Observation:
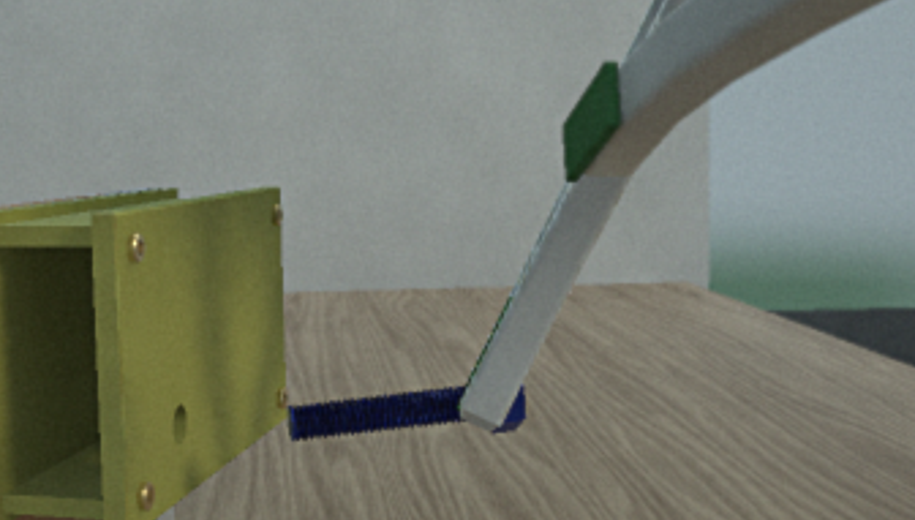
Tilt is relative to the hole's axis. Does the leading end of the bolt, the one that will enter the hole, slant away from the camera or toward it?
toward
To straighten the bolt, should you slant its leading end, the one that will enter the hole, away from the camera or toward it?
away
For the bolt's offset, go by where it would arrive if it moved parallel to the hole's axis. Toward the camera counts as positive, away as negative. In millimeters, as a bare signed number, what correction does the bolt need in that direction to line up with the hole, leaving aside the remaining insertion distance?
-5
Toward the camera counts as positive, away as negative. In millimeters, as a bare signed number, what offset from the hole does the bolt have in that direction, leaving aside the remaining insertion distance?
5
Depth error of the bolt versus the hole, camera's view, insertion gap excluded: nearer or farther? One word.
nearer
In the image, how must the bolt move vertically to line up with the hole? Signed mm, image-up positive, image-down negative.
-1 mm
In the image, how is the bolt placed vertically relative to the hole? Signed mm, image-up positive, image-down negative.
+1 mm
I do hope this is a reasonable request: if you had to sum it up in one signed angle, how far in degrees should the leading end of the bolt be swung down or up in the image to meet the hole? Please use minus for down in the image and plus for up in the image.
+8.9°
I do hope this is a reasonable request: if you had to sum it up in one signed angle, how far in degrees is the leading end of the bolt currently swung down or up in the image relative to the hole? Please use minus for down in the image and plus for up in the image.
-8.9°
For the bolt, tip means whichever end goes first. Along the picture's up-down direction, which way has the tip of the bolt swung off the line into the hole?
Downward
